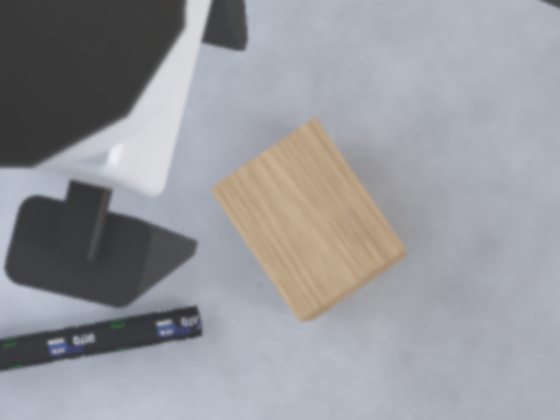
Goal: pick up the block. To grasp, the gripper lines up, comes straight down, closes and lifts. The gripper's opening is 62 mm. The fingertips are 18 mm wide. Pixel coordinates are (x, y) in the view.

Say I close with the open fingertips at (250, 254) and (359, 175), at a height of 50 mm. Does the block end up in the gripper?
Yes.
